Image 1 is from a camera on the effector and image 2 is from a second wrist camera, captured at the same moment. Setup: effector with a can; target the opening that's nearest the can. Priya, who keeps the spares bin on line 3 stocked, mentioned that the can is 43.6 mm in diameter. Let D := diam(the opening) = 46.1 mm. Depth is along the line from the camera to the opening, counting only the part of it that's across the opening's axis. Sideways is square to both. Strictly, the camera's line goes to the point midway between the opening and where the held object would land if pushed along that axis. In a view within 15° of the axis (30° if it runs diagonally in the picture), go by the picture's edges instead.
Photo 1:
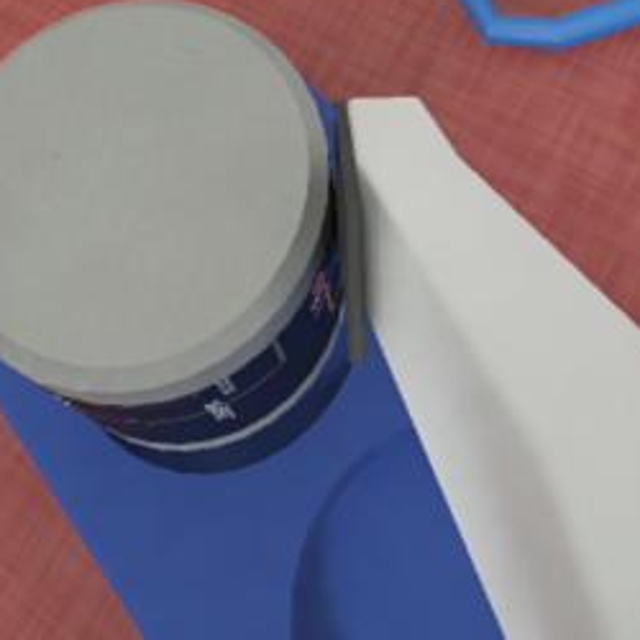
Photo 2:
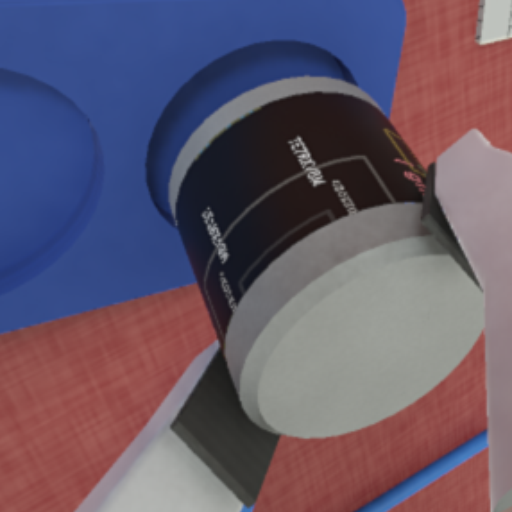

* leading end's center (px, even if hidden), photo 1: x=195, y=281
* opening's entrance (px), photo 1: x=212, y=298
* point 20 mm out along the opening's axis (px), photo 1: x=166, y=265
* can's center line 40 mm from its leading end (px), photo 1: x=138, y=191
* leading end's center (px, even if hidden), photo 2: x=282, y=164
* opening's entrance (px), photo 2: x=263, y=145
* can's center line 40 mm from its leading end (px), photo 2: x=364, y=317
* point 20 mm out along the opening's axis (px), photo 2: x=309, y=197
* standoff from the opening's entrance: 7.3 mm
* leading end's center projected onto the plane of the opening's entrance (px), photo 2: x=266, y=146
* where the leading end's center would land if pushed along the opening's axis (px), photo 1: x=210, y=293
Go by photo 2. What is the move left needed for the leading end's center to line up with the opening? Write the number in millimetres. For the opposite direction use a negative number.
+0.4
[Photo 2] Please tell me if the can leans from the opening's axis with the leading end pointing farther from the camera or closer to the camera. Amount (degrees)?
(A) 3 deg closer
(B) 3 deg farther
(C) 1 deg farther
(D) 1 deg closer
A
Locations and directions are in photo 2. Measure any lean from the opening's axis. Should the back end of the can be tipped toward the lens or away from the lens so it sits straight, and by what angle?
Toward the lens, 3°
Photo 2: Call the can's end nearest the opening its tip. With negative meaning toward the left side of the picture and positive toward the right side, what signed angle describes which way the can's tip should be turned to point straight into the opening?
-9°
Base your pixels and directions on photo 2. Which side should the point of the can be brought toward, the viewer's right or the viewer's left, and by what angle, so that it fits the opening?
The viewer's left, 9°
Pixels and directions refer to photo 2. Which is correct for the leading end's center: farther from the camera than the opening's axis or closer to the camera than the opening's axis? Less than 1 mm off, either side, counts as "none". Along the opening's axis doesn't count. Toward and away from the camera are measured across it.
none
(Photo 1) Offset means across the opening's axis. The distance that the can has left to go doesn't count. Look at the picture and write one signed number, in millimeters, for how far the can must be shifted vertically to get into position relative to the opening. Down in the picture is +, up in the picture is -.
+0.7 mm
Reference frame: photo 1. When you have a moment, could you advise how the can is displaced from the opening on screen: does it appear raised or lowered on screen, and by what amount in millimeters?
Raised, 0.7 mm
